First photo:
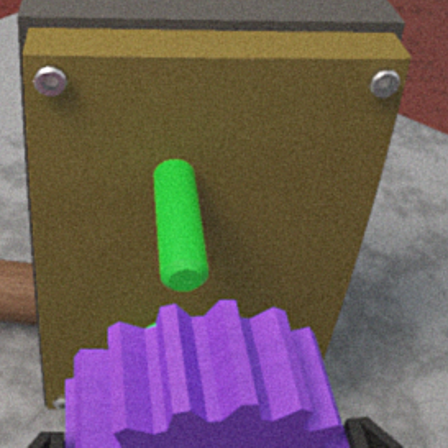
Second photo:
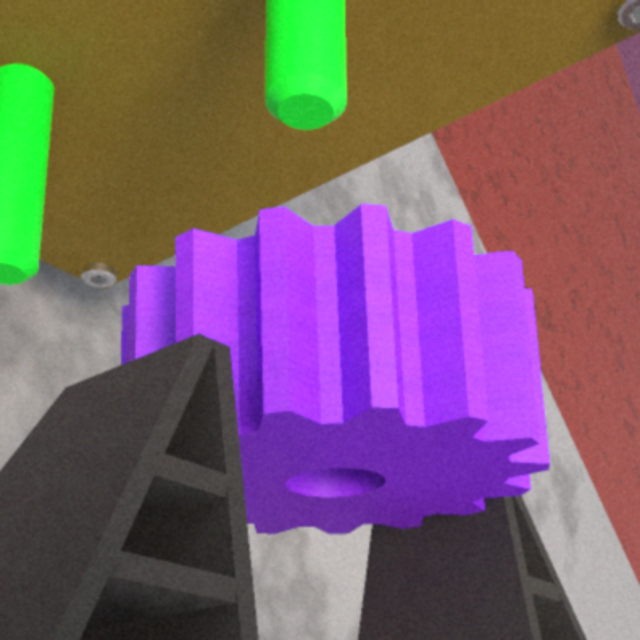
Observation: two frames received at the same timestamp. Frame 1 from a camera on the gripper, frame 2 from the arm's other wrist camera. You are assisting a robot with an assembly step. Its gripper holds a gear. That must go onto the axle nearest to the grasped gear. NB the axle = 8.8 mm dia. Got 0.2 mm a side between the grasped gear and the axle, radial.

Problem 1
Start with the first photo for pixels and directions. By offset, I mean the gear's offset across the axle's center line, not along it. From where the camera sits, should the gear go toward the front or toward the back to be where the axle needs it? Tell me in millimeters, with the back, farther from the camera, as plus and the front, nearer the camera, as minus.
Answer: +3.2 mm

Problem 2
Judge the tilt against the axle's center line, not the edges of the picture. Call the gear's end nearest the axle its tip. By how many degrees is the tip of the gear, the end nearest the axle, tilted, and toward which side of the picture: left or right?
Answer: 2° to the left

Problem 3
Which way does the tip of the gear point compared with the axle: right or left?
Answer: Left

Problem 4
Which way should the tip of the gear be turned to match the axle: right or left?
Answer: Right
